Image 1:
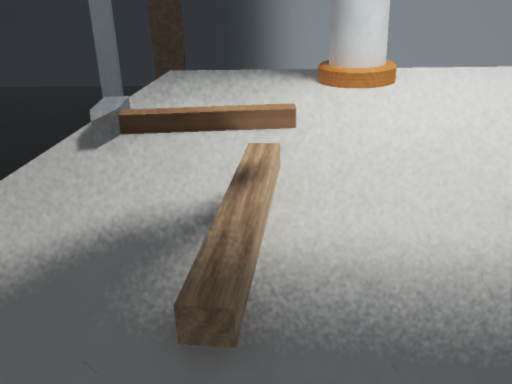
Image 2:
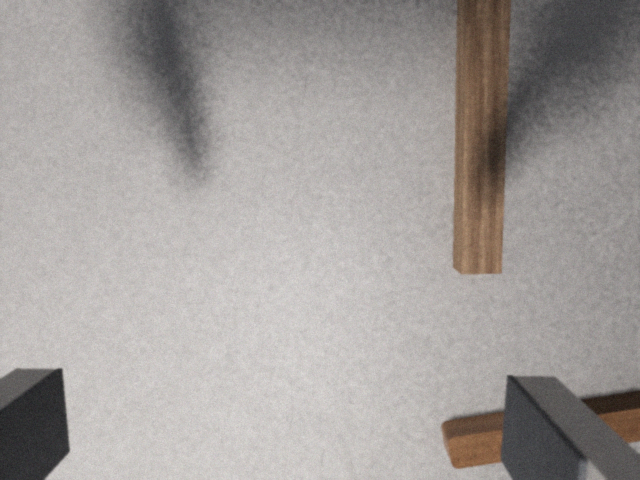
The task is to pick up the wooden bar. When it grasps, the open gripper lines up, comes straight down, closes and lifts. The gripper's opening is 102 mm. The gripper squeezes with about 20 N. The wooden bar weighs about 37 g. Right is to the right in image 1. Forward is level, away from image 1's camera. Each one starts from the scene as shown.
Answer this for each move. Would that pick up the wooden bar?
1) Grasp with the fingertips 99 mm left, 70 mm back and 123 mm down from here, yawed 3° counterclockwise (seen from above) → No.
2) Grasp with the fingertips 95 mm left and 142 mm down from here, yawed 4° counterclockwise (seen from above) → Yes.
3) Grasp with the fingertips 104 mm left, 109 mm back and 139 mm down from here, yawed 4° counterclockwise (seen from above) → Yes.
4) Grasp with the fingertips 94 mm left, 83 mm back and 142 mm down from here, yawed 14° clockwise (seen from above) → Yes.
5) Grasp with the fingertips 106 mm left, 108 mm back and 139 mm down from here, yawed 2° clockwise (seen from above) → Yes.
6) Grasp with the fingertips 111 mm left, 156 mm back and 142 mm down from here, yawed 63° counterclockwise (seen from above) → No.
